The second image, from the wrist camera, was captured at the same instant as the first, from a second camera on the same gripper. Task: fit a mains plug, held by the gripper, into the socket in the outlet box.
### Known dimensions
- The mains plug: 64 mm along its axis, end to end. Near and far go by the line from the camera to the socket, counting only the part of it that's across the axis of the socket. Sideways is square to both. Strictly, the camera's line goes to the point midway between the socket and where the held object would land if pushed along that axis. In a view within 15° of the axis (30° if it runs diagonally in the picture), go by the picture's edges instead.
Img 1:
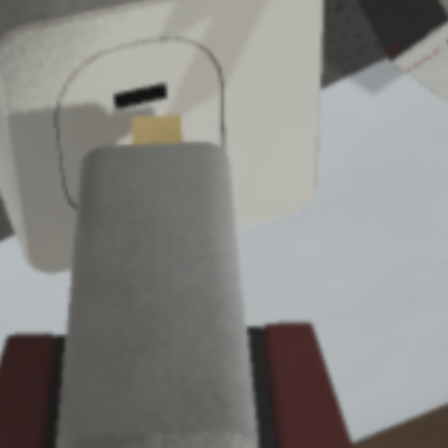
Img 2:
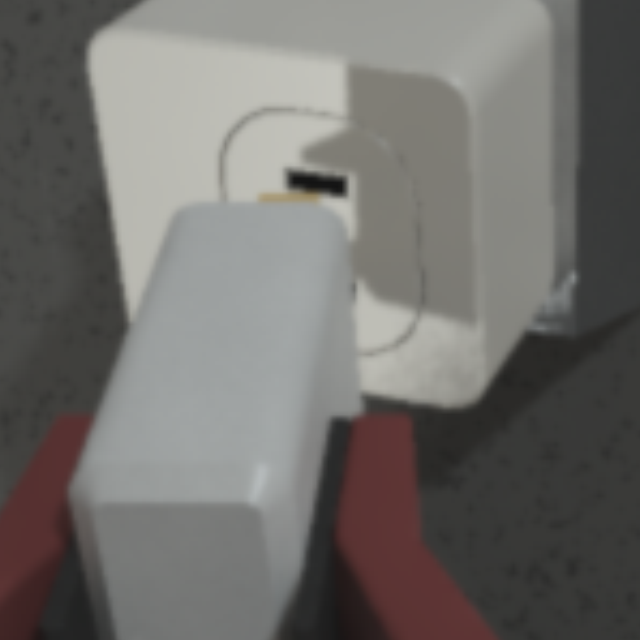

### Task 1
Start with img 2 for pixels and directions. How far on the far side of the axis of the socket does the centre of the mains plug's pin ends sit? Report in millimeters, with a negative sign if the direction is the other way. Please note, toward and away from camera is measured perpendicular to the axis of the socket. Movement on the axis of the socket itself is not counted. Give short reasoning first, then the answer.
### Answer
Img 2: tip at (295, 252), socket at (321, 236)
Img 1: tip at (159, 159), socket at (143, 135)
Let g be the gap along the axis, d the offset away from img 2's camera, and s the offset to the right in img 2
s ≈ -0.8 mm
In img 2 it looks 3.1 mm out along the axis: 0.6 g + 0.8 d = 3.1
In img 1 it looks 3.8 mm out along the axis: 0.61 g - 0.36 d - 0.71 s = 3.8
Solving: g = 5.3 mm, d = -0.1 mm
So: -0.1
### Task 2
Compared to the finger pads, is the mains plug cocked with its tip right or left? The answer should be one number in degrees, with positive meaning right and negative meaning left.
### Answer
0
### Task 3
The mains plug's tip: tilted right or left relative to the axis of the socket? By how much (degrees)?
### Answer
left, 14 degrees
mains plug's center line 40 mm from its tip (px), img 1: (162, 375)
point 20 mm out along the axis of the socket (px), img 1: (192, 220)
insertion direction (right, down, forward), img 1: [-0.31, -0.54, 0.78]
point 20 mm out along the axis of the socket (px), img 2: (240, 322)
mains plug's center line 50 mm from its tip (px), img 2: (225, 532)
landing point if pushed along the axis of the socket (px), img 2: (315, 230)
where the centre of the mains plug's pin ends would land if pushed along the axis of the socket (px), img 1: (147, 138)
